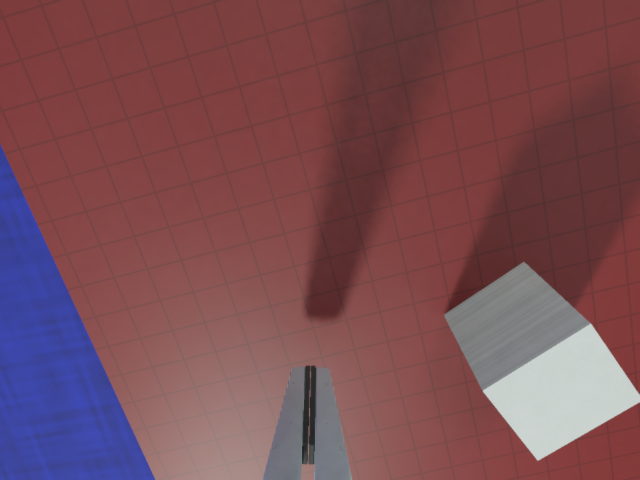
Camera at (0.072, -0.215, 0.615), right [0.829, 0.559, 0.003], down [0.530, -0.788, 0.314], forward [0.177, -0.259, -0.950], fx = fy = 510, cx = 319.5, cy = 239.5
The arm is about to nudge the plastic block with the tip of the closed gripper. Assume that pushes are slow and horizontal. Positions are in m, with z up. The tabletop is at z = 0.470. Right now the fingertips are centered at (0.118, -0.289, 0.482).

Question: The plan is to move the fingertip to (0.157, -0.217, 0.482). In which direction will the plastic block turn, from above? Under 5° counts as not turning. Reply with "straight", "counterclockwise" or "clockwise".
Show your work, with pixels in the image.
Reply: The push goes from (310, 373) to (567, 257).
In the image, it goes mostly right.
The center of mass is at (530, 352). Projected to the push's height, it's at (519, 337).
The push's line passes above the center of mass.
Pushing right, above the center of mass, turns it clockwise.
Answer: clockwise

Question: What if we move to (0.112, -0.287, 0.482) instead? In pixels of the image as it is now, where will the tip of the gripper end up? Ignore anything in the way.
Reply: (298, 360)

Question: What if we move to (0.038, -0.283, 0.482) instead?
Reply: (74, 214)
